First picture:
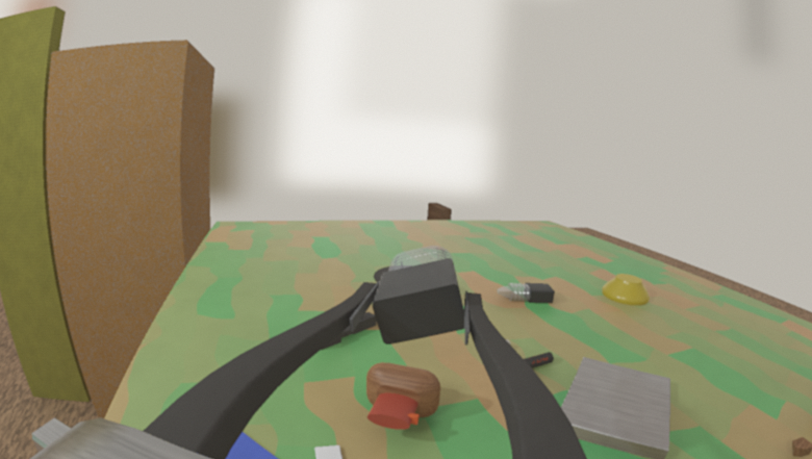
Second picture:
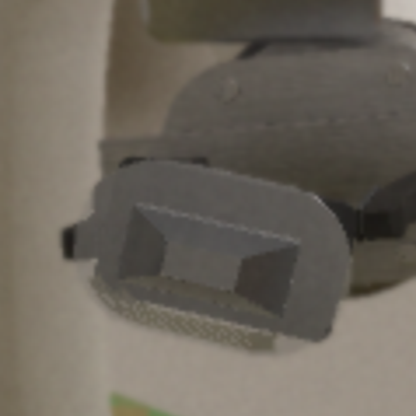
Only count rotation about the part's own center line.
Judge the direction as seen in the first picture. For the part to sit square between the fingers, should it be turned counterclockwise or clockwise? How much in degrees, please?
clockwise, 17°

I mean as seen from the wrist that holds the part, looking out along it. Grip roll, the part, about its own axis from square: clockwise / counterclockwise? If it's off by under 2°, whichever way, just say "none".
counterclockwise

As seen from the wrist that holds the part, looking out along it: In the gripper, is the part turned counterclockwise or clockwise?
counterclockwise

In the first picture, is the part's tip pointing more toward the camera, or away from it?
away

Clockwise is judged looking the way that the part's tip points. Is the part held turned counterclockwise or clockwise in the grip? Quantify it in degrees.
counterclockwise, 17°
